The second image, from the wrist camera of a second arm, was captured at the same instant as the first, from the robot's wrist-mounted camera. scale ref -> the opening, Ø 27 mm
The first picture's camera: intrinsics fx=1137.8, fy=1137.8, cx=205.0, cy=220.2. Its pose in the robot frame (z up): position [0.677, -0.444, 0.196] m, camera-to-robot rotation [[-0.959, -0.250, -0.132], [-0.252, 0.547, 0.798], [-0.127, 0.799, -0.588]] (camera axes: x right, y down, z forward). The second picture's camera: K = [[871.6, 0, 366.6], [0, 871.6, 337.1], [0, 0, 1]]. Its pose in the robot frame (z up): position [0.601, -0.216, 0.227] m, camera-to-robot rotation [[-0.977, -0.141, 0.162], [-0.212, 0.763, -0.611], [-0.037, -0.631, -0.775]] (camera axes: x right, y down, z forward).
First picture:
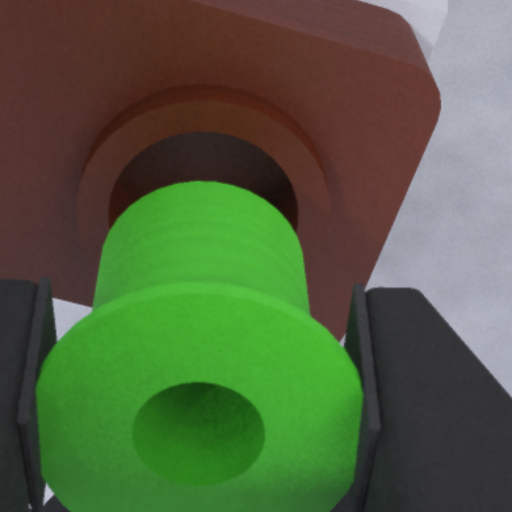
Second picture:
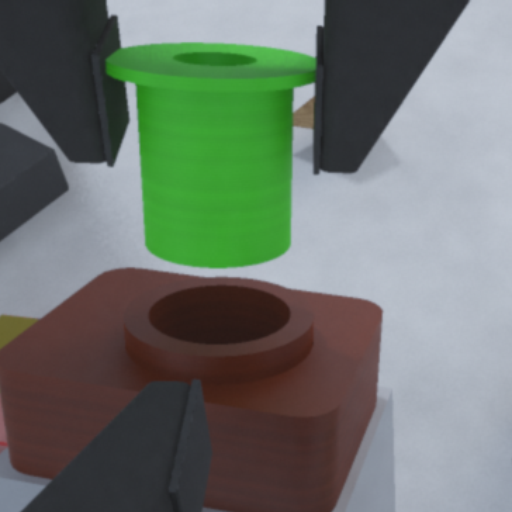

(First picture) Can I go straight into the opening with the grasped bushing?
Yes. It's lined up and straight, so slide it straight in.
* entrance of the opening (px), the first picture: [203, 217]
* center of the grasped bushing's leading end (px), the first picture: [202, 271]
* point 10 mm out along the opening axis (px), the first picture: [202, 254]
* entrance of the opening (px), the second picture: [220, 312]
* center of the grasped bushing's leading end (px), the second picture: [218, 241]
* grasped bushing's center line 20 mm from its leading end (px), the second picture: [216, 133]
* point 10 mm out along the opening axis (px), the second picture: [219, 264]
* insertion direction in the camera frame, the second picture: [-0.06, 0.89, 0.44]
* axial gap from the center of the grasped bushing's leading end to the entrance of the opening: 1.45 cm
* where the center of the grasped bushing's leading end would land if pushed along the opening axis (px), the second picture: [220, 312]
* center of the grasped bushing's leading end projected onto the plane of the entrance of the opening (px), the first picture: [203, 217]
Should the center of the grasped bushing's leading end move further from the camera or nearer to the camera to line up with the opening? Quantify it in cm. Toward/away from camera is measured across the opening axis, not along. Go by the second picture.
0.01 cm nearer
